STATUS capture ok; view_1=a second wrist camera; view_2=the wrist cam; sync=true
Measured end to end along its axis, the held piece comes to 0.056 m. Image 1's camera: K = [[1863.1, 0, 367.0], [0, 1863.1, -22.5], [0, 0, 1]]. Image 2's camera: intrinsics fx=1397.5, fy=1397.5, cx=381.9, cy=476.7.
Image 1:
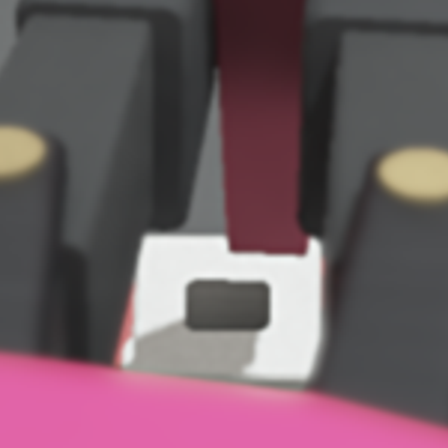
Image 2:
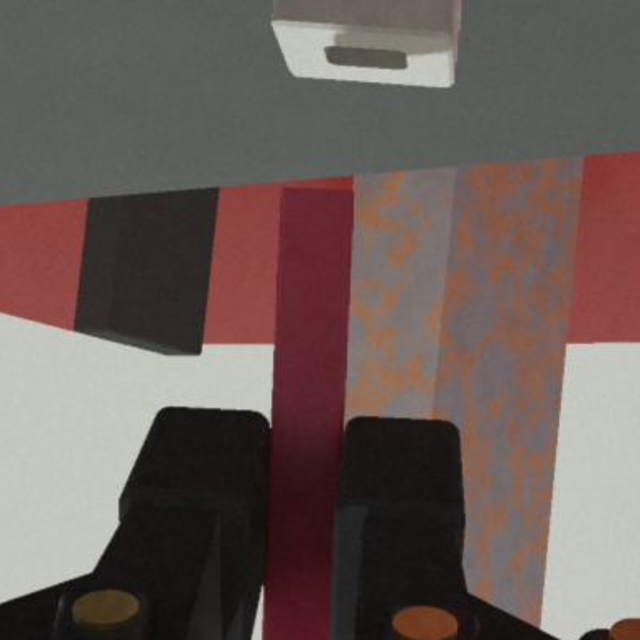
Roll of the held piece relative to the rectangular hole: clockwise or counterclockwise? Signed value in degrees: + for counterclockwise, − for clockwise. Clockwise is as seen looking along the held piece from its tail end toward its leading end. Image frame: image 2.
-4
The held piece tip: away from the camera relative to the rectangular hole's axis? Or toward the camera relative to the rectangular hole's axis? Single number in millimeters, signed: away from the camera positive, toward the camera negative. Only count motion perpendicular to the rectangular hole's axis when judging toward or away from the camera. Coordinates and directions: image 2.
0
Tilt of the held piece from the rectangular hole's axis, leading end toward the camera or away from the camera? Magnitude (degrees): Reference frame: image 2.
Toward, 5 deg
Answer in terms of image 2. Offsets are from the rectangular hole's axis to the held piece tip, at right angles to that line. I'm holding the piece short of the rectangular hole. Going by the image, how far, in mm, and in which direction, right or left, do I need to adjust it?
3 mm, right
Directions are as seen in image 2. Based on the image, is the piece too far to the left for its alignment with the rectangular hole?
Yes
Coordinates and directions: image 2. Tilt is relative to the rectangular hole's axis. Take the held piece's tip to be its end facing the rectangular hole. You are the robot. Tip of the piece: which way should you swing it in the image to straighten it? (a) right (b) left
a
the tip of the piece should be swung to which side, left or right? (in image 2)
right
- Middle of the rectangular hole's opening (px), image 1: [227, 304]
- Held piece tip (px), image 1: [269, 235]
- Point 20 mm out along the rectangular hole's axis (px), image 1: [231, 198]
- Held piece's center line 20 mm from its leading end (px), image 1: [265, 91]
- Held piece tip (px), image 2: [318, 192]
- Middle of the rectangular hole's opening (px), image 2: [366, 58]
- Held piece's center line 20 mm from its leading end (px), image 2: [309, 398]
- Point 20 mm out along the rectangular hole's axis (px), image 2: [345, 260]
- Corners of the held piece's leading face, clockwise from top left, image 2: [279, 186], [353, 189], [355, 197], [283, 194]
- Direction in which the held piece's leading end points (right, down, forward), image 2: [0.05, -1.00, -0.03]
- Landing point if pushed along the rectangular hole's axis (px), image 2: [332, 55]
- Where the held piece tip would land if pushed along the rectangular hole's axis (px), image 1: [264, 304]
